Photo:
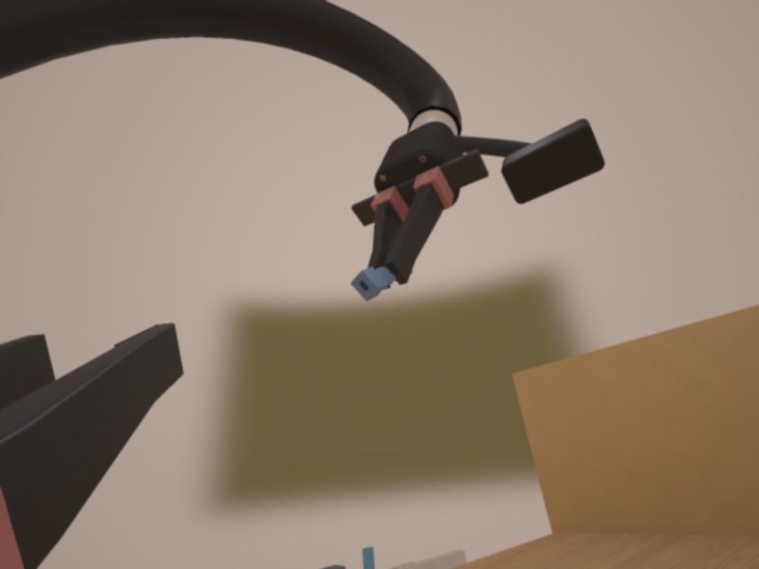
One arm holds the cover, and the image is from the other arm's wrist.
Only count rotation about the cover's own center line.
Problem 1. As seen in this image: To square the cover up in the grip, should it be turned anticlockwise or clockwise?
Clockwise
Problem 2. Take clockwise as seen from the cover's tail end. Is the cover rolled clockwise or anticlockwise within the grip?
Clockwise
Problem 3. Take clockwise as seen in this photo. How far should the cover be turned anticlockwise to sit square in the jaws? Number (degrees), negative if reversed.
-27
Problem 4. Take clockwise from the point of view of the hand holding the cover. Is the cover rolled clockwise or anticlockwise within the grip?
Clockwise
